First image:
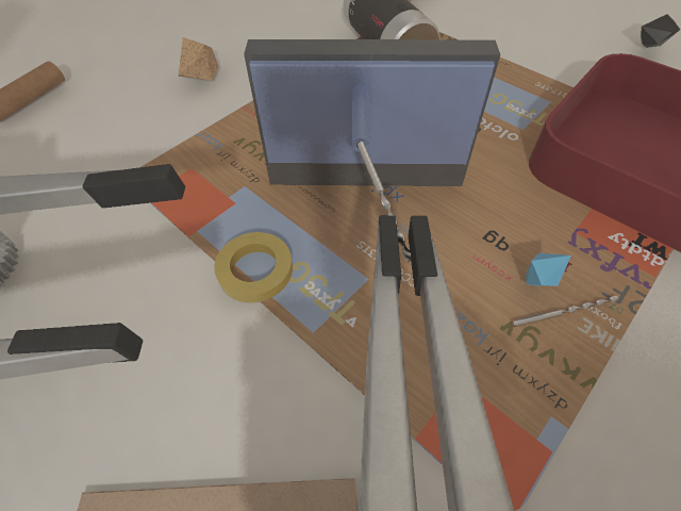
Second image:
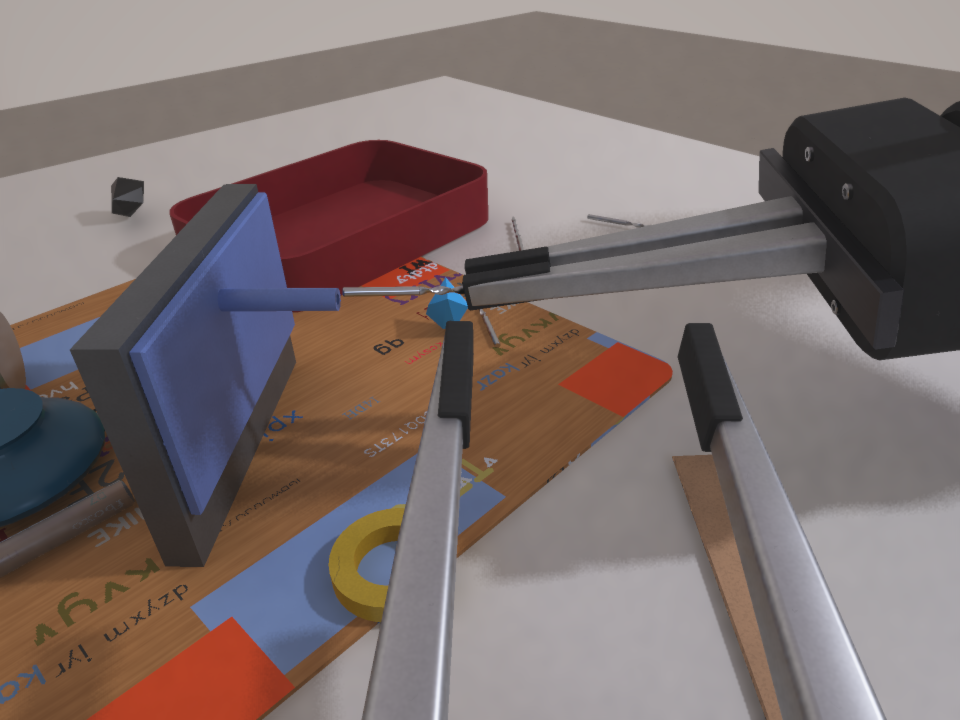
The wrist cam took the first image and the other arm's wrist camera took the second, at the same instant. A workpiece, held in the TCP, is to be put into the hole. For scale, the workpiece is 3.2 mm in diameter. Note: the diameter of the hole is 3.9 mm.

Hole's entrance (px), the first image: (360, 145)
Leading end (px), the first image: (360, 143)
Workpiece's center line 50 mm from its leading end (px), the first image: (401, 241)
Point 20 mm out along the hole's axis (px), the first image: (360, 177)
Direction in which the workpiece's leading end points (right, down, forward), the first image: [-0.30, -0.85, 0.43]
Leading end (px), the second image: (342, 292)
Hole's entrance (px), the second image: (337, 299)
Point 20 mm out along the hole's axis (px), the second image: (396, 298)
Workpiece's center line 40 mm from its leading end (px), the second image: (456, 290)
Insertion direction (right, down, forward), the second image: [-1.00, 0.00, 0.05]
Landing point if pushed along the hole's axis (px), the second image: (336, 292)
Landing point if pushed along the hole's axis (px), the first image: (360, 140)

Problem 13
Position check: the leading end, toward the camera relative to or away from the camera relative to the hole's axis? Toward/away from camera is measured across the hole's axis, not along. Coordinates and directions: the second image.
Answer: Toward

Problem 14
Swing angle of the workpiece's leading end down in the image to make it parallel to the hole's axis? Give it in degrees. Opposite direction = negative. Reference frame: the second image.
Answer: -0.7

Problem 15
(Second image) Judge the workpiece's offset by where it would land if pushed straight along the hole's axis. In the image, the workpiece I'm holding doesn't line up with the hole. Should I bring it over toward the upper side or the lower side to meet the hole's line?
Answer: lower

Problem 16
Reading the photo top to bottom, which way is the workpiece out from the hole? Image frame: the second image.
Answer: Toward the top

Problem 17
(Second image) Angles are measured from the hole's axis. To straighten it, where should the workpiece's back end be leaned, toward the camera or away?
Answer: It should be leaned toward the camera.

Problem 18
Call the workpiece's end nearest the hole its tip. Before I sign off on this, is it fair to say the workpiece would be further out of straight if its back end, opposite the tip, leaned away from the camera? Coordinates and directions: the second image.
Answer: Yes
